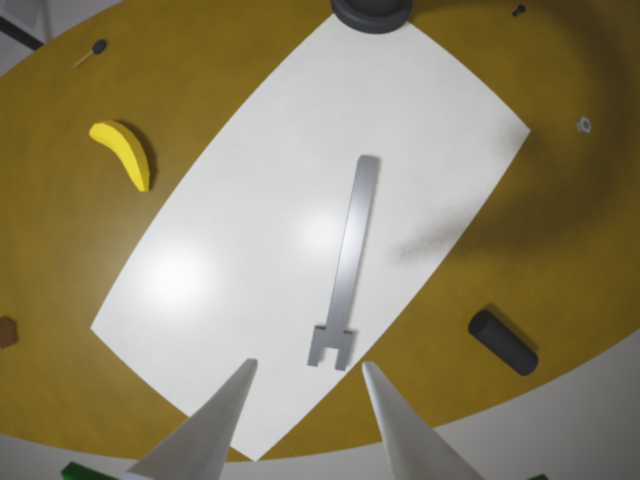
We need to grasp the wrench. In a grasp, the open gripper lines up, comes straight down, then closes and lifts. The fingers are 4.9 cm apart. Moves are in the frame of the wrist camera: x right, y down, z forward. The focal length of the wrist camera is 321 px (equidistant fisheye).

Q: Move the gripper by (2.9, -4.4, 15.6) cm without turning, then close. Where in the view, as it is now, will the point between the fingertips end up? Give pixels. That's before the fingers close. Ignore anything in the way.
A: (346, 255)

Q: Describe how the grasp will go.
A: It's held firmly, and lifts cleanly.
